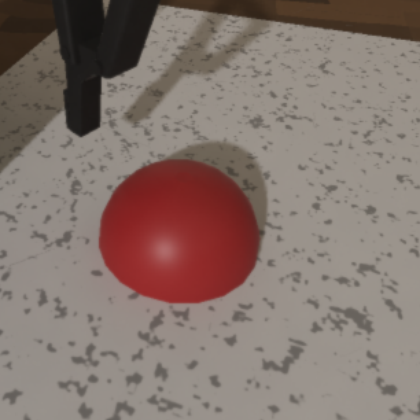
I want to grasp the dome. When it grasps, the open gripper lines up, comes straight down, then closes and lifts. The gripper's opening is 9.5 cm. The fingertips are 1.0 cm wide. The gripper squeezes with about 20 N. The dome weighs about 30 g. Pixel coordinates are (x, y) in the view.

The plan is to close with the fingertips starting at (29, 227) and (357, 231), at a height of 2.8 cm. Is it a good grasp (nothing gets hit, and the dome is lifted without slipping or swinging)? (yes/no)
no
